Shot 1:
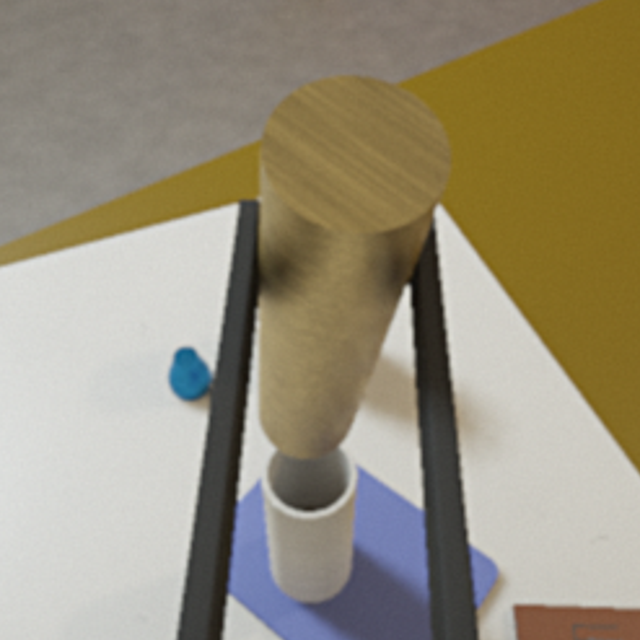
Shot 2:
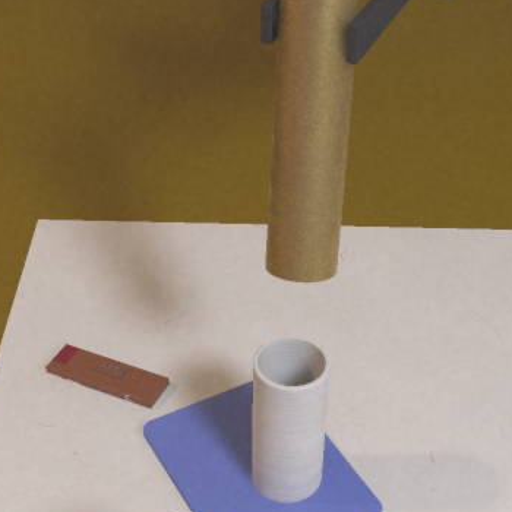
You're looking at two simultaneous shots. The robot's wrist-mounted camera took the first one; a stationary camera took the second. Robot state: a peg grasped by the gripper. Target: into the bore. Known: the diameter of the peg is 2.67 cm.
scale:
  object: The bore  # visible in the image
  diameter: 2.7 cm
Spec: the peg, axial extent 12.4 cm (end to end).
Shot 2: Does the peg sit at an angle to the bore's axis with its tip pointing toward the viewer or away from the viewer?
toward
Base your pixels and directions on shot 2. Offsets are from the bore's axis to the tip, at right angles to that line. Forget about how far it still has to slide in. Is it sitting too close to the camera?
No
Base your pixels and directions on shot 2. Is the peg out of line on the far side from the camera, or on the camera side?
On the far side from the camera, 4.5 mm.
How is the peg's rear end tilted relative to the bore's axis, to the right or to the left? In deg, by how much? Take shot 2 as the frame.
right, 1.3°
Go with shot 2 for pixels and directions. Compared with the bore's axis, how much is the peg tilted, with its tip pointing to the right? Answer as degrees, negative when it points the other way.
-1.3
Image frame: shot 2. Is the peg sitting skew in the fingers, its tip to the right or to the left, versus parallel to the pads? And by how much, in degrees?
right, 4.5°
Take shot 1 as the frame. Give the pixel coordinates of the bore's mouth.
(309, 472)
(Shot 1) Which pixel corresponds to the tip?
(306, 409)
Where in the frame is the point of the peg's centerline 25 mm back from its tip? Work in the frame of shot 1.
(312, 380)
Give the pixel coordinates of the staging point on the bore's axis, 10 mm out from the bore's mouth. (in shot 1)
(309, 456)
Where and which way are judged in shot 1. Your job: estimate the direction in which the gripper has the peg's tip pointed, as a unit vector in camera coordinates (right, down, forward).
[-0.07, 0.48, 0.87]
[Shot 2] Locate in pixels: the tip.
(301, 268)
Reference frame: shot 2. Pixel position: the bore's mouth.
(291, 361)
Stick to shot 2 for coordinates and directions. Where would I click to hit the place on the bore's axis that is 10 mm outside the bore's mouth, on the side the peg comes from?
(292, 343)
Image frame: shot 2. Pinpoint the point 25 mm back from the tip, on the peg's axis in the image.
(305, 204)
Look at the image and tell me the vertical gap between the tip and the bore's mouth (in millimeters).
43.9 mm
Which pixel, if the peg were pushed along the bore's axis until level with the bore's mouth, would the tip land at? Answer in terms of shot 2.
(297, 354)
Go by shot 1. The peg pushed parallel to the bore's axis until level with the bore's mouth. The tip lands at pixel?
(308, 486)
